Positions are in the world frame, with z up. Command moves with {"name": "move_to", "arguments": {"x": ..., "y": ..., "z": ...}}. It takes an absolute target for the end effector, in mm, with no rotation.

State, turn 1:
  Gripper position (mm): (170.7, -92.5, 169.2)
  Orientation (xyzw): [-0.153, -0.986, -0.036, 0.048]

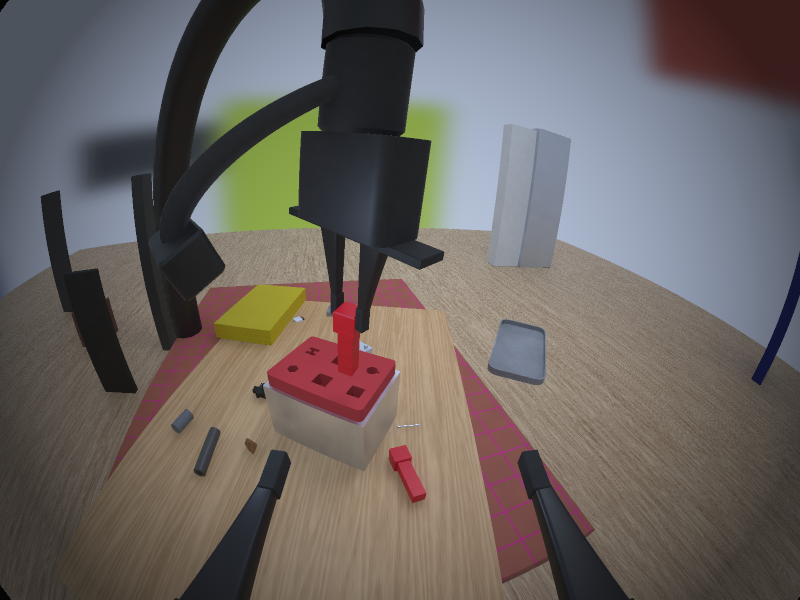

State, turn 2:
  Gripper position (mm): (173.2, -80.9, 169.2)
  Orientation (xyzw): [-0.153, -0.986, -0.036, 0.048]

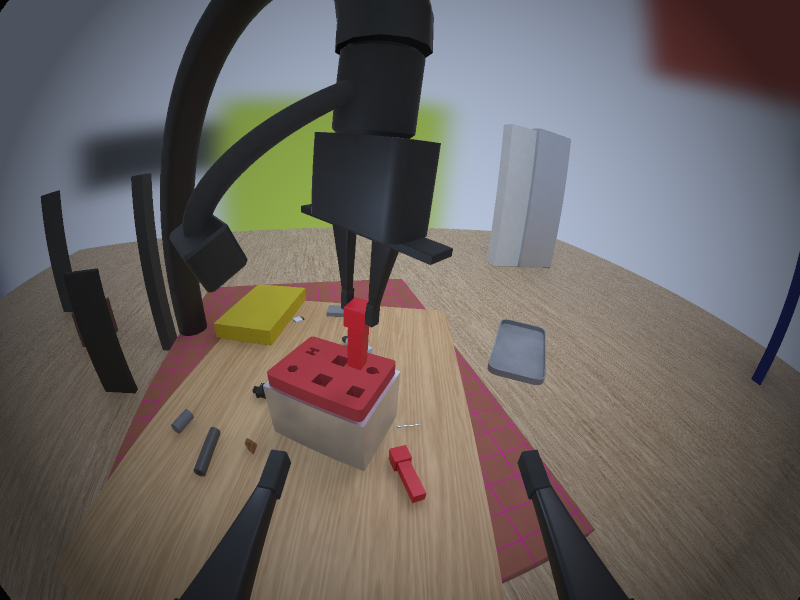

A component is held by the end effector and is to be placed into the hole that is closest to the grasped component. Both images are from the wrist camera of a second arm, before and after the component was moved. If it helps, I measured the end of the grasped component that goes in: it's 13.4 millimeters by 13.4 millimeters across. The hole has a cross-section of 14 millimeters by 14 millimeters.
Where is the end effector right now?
(173.2, -80.9, 169.2)

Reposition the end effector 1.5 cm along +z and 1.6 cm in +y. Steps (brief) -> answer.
Now at (173.2, -80.9, 169.2)
Move by (0.0, 16.0, 15.0)
x: 173.2 + 0.0 = 173.2
y: -80.9 + 16.0 = -64.9
z: 169.2 + 15.0 = 184.2
Answer: {"name": "move_to", "arguments": {"x": 173.2, "y": -64.9, "z": 184.2}}

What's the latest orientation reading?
[-0.153, -0.986, -0.036, 0.048]
